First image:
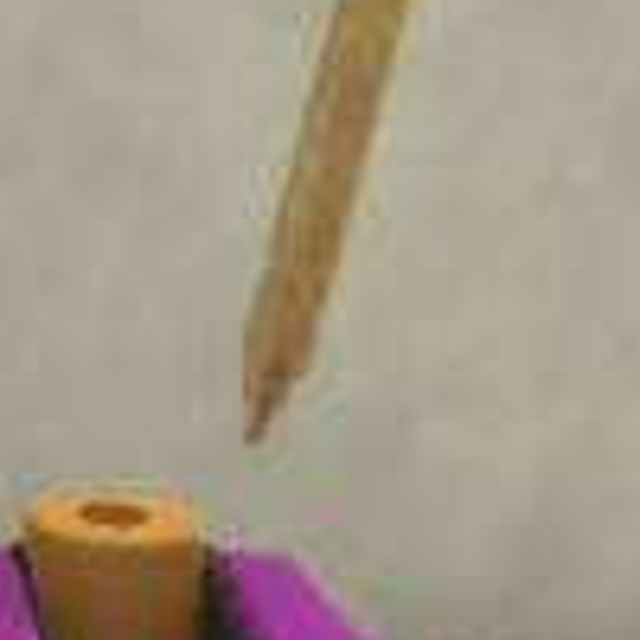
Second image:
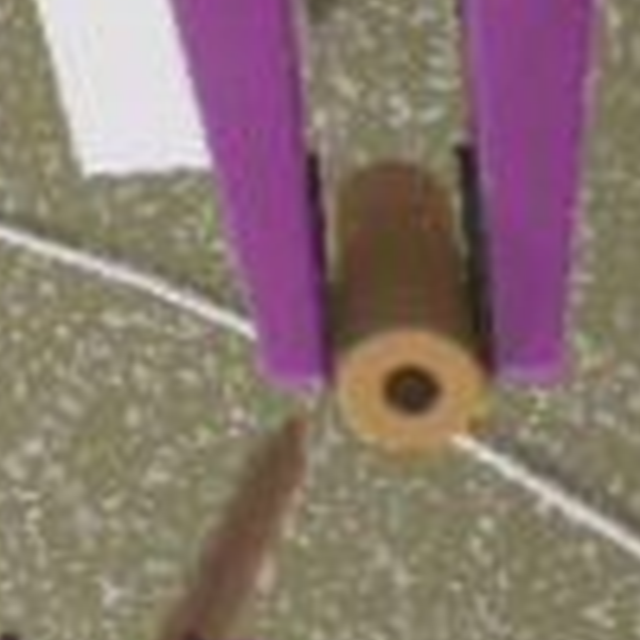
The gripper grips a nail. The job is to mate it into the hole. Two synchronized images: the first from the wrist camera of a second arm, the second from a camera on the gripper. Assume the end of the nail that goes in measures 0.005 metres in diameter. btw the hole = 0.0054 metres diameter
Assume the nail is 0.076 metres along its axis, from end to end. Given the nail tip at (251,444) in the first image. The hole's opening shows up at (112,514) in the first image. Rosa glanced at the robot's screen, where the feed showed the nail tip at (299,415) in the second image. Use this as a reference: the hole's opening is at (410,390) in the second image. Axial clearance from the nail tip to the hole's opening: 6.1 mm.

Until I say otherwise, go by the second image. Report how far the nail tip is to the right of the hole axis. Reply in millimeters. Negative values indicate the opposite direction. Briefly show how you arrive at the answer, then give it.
Tip at (299,415), hole at (410,390)
Gap along the axis ≈ 6.1 mm
Pushed straight in, it lands at (298,385)
Its miss has a component of 111.7 px left
Scale that way ≈ 11.05 px/mm
Offset = 111.7 / 11.05 = 10.1 mm
Answer: -10.1
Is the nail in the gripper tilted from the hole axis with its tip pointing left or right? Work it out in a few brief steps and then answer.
Tip at (299,415)
30 mm back along its center line: (212,597)
If it were straight, that would be at (302,587)
The difference has a component of 92.0 px left
At about 12.54 px/mm, that's 92.0 / 12.54 = 7.3 mm
Its tail end leans asin(7.3 / 30) = 14° that way, so its tip points right
Answer: right
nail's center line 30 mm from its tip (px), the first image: (354,65)
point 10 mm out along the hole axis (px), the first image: (114,389)
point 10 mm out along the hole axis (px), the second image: (416,441)
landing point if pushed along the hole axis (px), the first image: (249,521)
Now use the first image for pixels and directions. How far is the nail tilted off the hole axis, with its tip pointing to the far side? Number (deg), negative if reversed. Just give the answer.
-6
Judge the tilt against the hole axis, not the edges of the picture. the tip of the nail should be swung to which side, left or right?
right
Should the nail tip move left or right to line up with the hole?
left
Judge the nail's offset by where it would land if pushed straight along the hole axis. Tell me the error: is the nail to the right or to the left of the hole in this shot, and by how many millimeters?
To the right, 10.1 millimeters
